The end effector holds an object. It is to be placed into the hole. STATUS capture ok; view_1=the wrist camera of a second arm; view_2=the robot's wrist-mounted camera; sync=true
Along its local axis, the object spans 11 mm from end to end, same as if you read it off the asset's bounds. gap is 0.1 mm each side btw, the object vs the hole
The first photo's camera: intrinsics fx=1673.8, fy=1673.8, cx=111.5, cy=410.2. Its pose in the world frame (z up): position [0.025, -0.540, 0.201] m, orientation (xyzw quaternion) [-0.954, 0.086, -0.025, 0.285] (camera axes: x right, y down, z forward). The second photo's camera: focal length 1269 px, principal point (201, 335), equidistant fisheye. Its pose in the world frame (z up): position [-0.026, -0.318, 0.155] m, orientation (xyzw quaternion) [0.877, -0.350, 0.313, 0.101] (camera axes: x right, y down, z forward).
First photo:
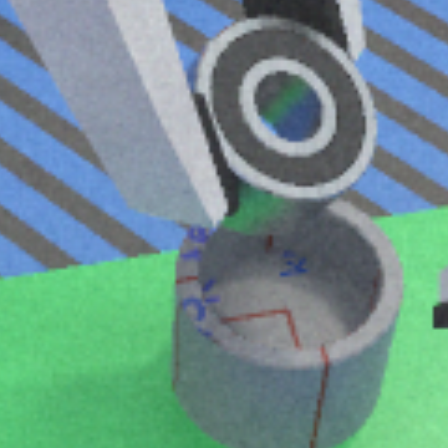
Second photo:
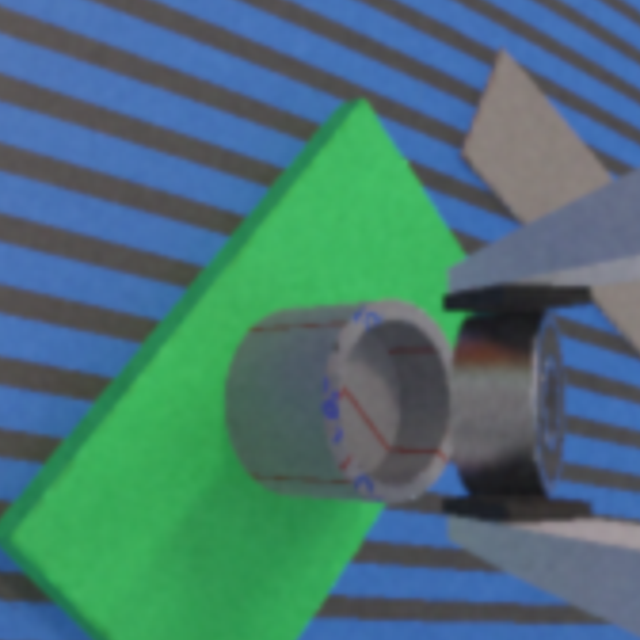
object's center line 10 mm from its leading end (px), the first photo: (287, 108)
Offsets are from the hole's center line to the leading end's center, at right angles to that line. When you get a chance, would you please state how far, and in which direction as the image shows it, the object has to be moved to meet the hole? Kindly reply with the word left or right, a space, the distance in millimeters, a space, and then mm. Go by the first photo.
right 6.8 mm
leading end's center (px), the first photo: (249, 145)
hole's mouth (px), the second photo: (398, 401)
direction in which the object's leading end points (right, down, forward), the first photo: [-0.36, 0.29, 0.89]
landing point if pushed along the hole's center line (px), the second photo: (362, 404)
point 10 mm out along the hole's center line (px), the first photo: (296, 223)
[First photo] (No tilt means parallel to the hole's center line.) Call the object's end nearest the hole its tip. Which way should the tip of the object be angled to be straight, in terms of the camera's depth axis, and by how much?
Toward the camera, 12°
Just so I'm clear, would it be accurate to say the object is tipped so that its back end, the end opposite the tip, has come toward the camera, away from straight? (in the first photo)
Yes
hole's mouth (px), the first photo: (289, 273)
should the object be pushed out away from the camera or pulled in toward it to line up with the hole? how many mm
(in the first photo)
pulled in toward the camera, 2.9 mm
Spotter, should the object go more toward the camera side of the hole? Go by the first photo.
Yes
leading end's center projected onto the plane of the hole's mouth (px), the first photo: (239, 250)
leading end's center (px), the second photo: (472, 404)
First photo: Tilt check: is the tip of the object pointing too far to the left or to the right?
left
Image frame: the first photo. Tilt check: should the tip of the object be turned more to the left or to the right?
right
